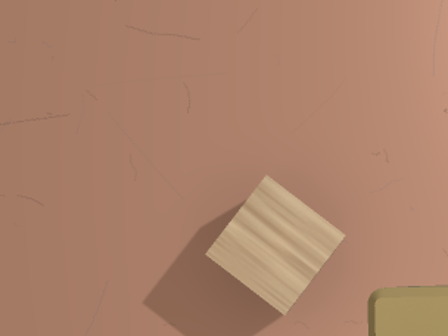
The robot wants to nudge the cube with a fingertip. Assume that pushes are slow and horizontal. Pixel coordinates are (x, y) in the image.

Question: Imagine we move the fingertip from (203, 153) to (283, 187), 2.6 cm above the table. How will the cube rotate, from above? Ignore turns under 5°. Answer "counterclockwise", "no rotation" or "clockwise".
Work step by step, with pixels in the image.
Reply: In the image, it goes mostly right.
The center of mass is at (277, 246).
The push's line passes above the center of mass.
Pushing right, above the center of mass, turns it clockwise.
Answer: clockwise
